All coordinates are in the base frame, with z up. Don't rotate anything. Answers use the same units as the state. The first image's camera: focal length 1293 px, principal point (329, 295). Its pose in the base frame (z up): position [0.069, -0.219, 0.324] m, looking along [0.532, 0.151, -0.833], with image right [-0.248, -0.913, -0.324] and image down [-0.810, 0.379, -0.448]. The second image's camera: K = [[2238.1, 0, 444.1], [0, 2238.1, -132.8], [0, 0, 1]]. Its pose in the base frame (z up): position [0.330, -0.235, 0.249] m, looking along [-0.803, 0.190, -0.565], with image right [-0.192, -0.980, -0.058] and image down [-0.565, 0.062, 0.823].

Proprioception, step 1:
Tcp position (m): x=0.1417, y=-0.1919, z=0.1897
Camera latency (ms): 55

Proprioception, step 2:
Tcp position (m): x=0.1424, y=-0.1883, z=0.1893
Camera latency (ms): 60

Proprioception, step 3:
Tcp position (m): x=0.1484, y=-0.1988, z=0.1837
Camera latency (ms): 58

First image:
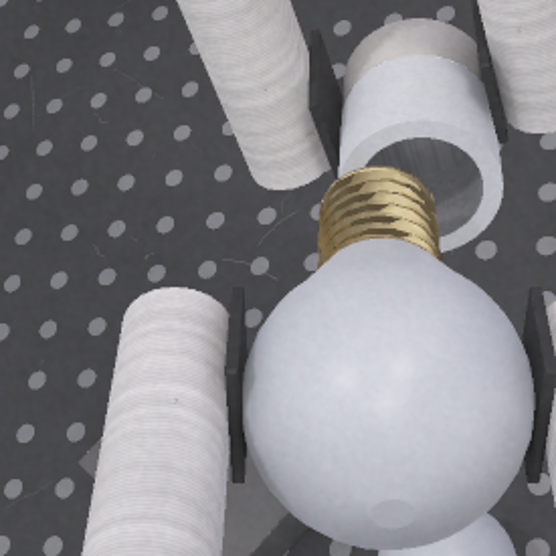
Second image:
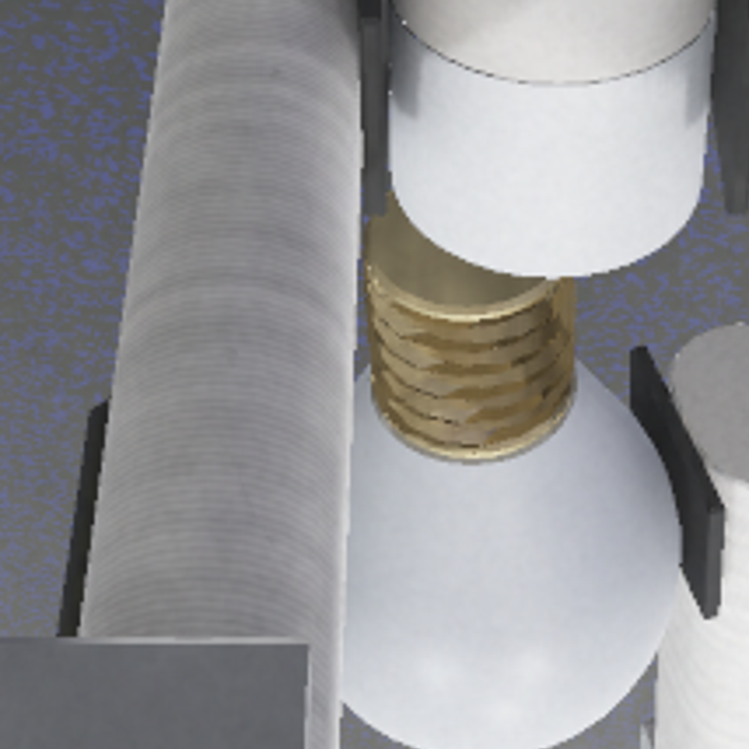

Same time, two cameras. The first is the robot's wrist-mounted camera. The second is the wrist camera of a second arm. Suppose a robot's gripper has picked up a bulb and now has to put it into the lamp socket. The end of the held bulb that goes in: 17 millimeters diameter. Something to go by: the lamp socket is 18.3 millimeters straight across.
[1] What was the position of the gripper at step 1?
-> x=0.1417, y=-0.1919, z=0.1897
